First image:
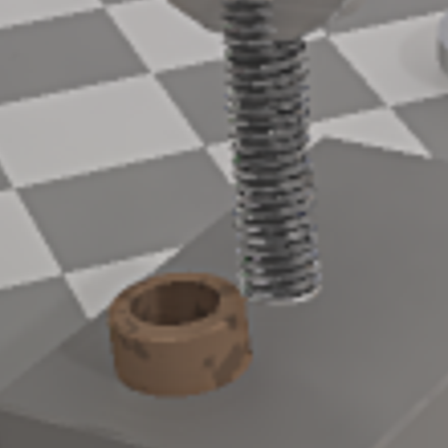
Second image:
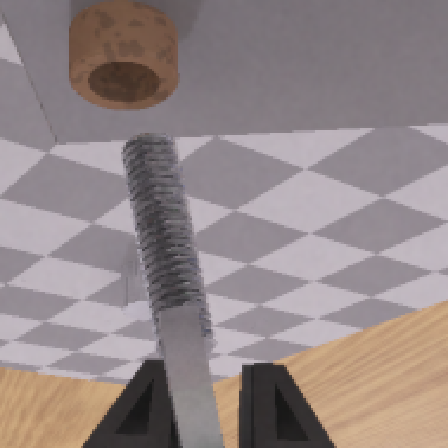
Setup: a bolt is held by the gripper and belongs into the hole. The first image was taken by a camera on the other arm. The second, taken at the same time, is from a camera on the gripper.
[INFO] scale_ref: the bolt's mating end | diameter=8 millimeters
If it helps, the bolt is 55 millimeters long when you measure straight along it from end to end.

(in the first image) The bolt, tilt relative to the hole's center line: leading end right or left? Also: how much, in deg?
Left, 3°
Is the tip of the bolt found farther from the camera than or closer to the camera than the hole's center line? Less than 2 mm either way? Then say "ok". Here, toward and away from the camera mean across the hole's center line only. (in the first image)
Closer
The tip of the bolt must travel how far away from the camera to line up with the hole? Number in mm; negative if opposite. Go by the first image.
5.5
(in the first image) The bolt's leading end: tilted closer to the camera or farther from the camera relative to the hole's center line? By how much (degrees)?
Closer, 9°
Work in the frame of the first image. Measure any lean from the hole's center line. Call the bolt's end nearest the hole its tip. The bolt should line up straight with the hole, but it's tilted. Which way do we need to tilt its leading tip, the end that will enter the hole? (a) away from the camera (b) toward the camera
a
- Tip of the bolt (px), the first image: x=280, y=293
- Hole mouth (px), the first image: x=175, y=303
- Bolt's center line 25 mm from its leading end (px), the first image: x=263, y=39
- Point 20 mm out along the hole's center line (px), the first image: x=149, y=118
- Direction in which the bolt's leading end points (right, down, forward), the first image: [0.03, 0.89, 0.45]
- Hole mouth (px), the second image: x=124, y=82
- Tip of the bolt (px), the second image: x=148, y=148
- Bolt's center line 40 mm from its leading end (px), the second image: x=200, y=424
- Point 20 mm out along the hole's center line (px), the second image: x=125, y=230
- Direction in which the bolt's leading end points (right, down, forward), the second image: [-0.18, -0.94, 0.29]
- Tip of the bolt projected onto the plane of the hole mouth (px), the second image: x=148, y=129
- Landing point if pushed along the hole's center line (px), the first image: x=283, y=318
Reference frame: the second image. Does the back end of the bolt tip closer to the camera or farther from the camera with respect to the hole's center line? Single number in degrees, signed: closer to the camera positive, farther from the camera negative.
4
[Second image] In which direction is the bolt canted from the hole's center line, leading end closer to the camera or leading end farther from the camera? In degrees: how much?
Farther, 4°
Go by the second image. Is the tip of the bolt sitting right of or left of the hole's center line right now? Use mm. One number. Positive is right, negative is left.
3.1
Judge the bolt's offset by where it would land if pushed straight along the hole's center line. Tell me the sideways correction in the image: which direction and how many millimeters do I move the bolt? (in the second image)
Left, 3.1 mm
